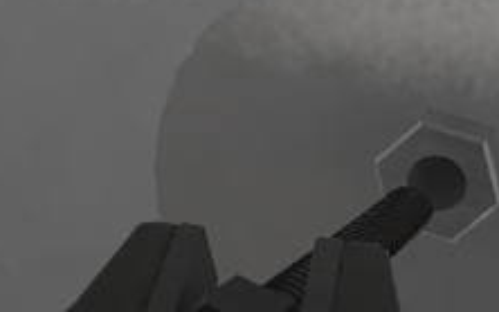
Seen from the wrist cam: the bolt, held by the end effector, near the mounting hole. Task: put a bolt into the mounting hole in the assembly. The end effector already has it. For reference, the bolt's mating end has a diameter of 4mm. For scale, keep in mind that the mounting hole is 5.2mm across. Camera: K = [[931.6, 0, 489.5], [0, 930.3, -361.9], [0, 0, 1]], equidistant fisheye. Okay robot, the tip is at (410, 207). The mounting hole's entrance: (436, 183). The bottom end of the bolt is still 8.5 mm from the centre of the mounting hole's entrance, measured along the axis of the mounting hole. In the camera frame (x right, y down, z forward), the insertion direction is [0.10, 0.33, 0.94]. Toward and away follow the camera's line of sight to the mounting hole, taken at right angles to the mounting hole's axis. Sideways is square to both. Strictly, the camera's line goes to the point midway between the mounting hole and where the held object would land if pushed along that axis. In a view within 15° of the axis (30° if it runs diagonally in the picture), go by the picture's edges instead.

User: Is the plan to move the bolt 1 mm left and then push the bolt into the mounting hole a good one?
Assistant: Not yet. That move goes the wrong way. Tilt the bolt's rear end 6° right and 7° closer to the camera, pivoting on its tip. Shift the bolt 1 mm right. Then slide it straight in.

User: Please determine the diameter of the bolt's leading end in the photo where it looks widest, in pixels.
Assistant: 49 px

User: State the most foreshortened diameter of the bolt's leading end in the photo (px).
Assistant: 42 px

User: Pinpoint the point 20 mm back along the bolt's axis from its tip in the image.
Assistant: (296, 300)

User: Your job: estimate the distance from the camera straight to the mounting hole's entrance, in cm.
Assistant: 8.5 cm

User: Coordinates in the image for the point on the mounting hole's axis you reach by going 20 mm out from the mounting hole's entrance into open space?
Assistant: (389, 252)

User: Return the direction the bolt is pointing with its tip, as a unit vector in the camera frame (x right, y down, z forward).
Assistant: [0.26, 0.27, 0.93]

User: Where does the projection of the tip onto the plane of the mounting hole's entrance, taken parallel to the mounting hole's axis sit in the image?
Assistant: (428, 182)

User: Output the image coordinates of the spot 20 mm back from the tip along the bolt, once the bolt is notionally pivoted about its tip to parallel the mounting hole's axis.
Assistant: (347, 292)
